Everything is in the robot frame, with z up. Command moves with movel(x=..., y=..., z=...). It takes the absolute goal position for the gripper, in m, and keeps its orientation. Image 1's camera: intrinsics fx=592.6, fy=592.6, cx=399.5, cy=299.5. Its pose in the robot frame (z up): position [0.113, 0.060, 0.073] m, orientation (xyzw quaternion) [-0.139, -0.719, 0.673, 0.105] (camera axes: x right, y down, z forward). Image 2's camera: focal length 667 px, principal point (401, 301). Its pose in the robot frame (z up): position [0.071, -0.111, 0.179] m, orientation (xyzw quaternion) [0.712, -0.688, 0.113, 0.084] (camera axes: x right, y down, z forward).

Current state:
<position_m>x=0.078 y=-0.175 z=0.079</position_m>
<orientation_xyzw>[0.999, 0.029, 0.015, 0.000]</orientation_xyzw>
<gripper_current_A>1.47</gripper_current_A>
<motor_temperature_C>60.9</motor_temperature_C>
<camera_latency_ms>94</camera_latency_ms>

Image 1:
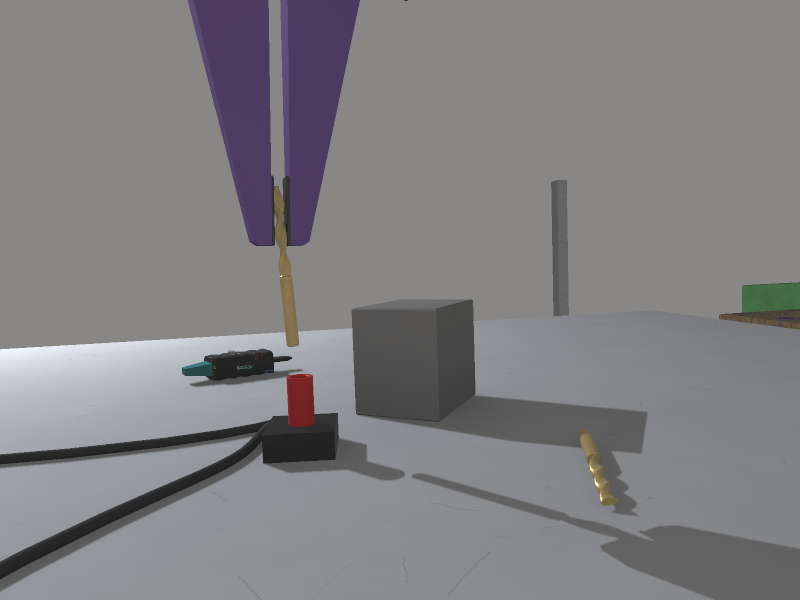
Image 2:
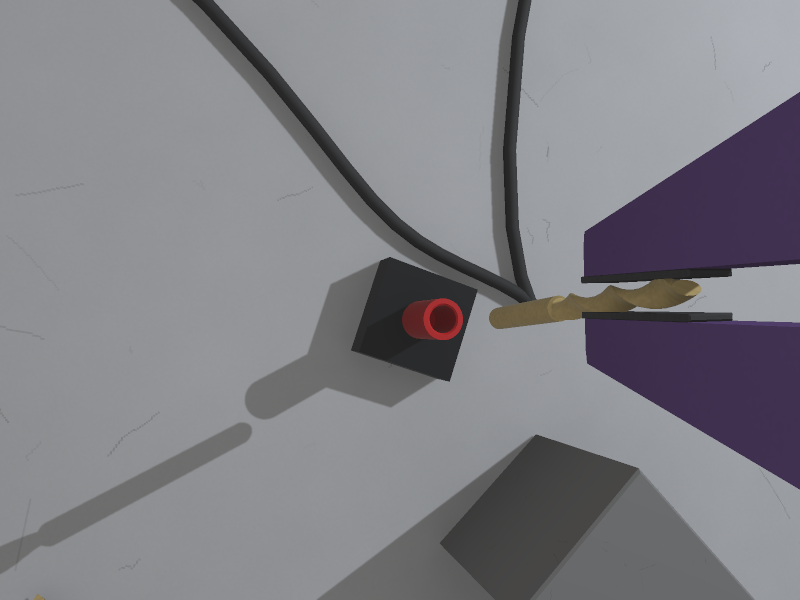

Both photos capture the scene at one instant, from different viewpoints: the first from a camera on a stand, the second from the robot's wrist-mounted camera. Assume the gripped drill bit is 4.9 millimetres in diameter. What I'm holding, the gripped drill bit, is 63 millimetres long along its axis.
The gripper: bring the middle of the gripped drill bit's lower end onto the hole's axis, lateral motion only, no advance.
movel(x=0.078, y=-0.166, z=0.079)
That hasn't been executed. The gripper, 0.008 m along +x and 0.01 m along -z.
movel(x=0.086, y=-0.175, z=0.069)
